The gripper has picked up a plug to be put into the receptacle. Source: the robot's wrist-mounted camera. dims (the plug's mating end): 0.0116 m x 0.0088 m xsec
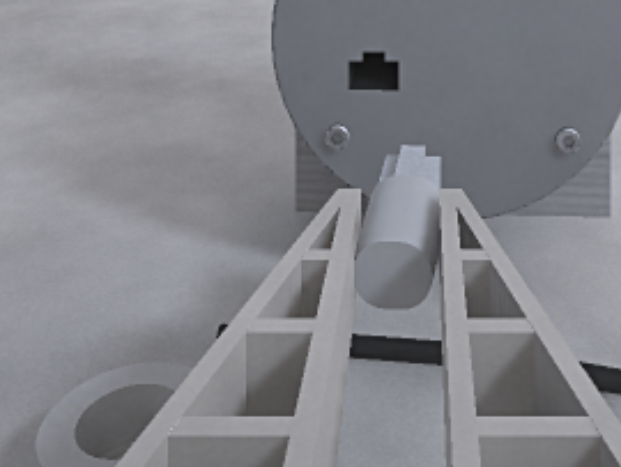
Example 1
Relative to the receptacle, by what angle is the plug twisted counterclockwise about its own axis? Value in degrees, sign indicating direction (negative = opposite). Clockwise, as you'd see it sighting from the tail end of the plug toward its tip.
0
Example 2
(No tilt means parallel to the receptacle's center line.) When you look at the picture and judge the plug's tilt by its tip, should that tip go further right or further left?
The tip should go further left.
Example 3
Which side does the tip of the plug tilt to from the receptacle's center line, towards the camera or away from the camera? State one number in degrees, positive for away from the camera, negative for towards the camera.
-1
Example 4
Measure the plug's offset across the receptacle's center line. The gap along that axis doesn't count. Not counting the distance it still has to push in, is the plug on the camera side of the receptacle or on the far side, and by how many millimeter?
On the far side, 11 mm.
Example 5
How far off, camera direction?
11 mm too far from the camera.
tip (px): (413, 171)
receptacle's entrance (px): (373, 75)
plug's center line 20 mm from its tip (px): (404, 217)
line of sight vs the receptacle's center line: 19°
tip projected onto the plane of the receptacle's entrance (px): (418, 129)
